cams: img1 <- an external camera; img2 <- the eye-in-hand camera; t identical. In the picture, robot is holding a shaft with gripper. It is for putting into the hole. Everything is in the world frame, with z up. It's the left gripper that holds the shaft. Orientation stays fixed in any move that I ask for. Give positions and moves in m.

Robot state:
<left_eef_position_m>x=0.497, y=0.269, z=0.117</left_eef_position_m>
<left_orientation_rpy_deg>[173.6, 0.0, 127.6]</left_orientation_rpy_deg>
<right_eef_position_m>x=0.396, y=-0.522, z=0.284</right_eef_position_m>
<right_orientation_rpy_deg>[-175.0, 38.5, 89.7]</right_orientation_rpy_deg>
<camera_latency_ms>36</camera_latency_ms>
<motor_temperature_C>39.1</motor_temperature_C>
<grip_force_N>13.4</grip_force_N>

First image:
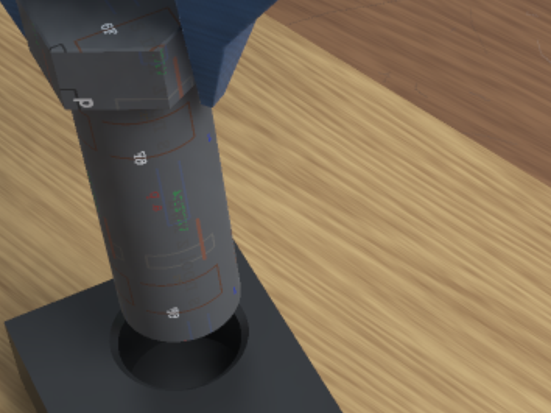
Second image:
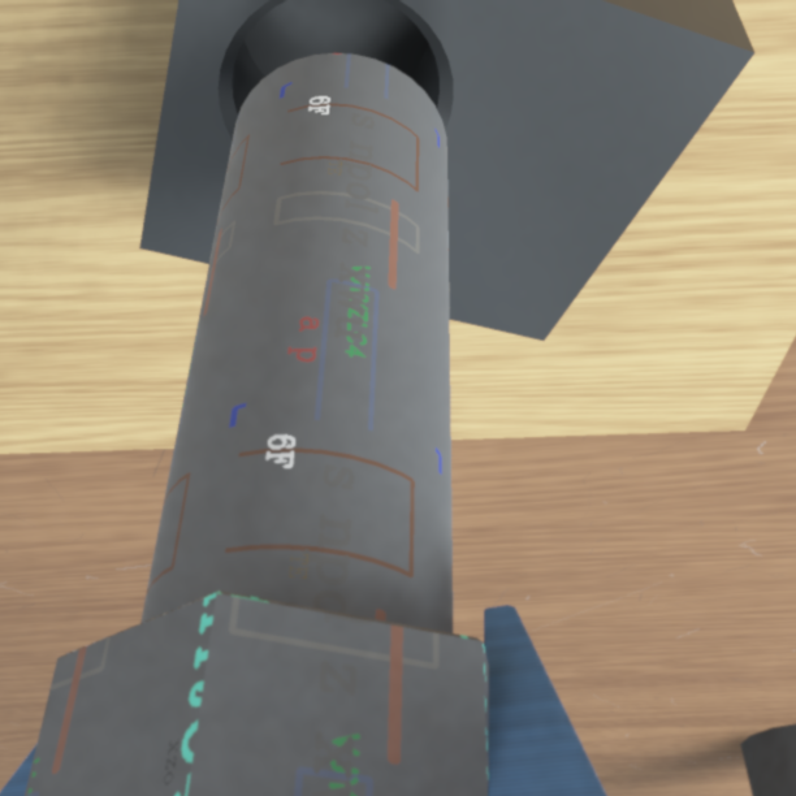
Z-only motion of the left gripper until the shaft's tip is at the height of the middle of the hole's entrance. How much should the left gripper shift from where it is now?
x=0.000, y=0.000, z=-0.015
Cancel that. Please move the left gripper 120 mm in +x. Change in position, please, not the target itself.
x=0.120, y=0.000, z=0.000
